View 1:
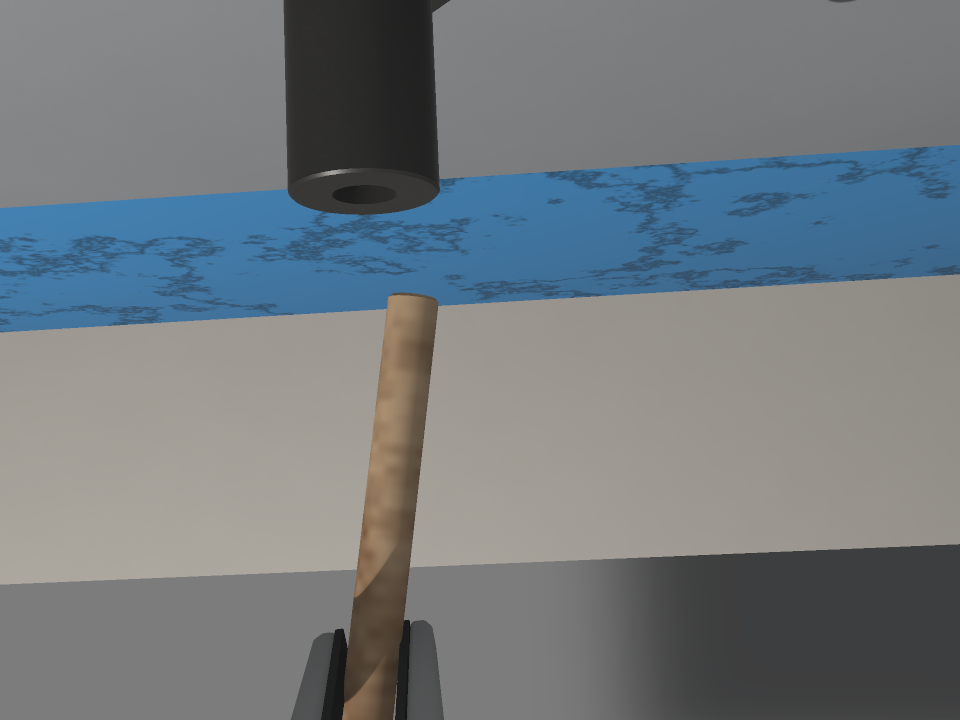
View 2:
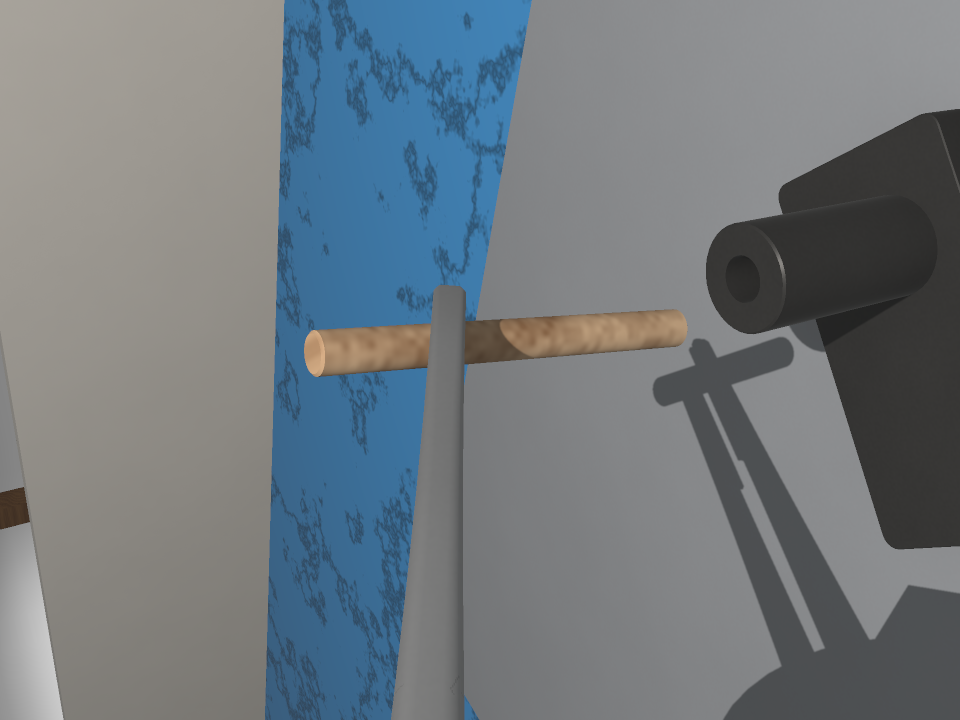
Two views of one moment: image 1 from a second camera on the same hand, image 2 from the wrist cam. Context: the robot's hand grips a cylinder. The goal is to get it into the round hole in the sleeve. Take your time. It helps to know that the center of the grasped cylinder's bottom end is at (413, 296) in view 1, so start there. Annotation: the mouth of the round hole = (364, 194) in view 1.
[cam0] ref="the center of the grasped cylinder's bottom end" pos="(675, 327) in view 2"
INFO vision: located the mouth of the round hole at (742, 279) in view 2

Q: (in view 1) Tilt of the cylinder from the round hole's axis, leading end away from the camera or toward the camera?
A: Toward
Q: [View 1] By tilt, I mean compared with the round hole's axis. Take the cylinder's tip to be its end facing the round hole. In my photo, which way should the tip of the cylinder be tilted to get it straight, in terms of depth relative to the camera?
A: Away from the camera
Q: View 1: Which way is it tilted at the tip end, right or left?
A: right
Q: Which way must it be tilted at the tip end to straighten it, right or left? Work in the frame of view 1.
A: left
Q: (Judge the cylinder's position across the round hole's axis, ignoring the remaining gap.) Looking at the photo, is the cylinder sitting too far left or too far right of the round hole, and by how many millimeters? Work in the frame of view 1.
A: Too far right, 6 mm
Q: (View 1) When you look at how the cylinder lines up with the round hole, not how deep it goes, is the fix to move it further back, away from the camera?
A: Yes
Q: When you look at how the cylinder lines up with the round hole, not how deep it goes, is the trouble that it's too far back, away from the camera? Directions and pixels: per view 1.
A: No
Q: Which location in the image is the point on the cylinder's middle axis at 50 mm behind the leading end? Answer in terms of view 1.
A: (370, 687)
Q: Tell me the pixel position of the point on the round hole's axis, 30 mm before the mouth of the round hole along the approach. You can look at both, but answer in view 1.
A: (371, 417)
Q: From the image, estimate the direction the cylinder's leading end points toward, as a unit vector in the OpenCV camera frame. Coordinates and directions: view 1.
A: [0.10, -0.99, 0.11]
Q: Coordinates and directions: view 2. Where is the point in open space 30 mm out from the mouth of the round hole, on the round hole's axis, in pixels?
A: (608, 308)
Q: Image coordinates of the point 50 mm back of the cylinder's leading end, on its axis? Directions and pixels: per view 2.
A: (430, 345)
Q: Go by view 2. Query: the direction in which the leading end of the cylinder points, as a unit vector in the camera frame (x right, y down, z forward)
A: [0.84, -0.07, 0.54]
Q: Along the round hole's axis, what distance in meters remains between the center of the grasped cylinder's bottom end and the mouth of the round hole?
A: 0.015 m
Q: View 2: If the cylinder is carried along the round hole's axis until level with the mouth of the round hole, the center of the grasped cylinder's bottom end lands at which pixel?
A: (738, 313)
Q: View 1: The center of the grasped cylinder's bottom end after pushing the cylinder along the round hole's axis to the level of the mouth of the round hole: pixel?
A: (409, 188)
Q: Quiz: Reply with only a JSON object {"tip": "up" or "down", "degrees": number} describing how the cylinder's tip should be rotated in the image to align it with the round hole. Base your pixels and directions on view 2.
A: {"tip": "up", "degrees": 7}
